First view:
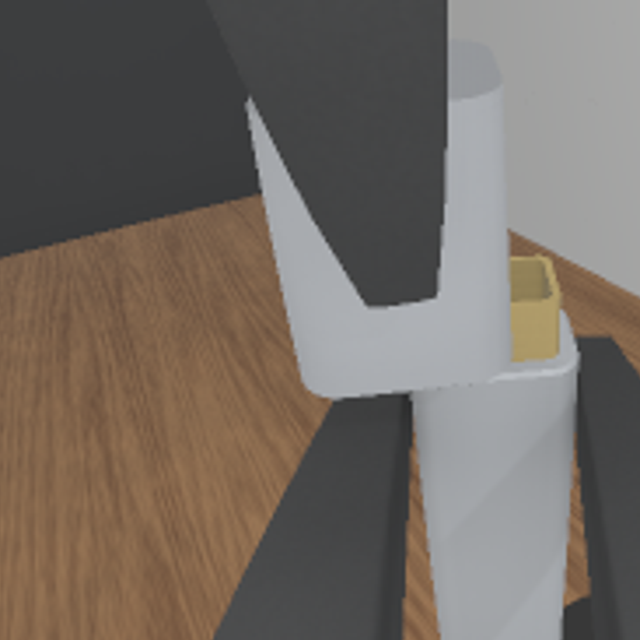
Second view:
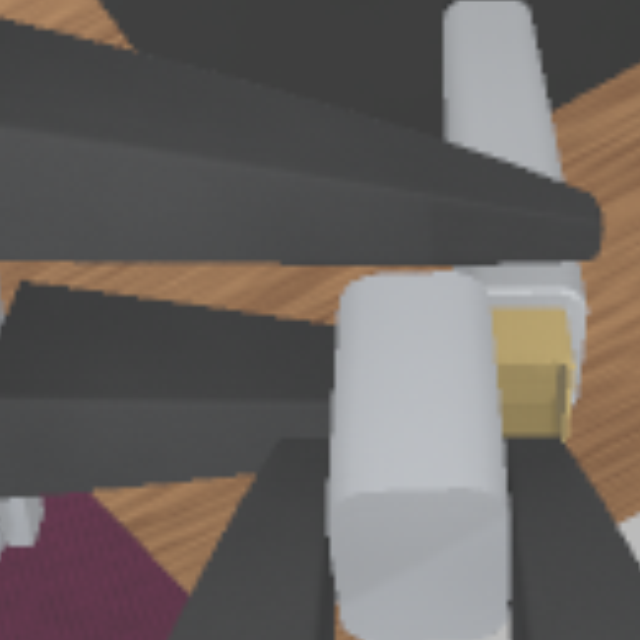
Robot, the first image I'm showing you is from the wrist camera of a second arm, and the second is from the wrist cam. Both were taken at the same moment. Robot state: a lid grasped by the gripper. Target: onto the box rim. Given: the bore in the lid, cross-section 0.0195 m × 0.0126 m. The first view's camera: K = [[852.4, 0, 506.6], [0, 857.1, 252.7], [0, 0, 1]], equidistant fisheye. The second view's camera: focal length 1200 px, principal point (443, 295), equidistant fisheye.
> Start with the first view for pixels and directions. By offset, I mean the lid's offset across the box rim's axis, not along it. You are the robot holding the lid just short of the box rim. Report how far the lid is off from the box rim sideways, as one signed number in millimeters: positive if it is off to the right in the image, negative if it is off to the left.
-11 mm
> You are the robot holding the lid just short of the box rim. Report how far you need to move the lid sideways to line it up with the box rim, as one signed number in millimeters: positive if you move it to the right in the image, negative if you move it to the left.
+11 mm
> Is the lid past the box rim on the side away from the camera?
No
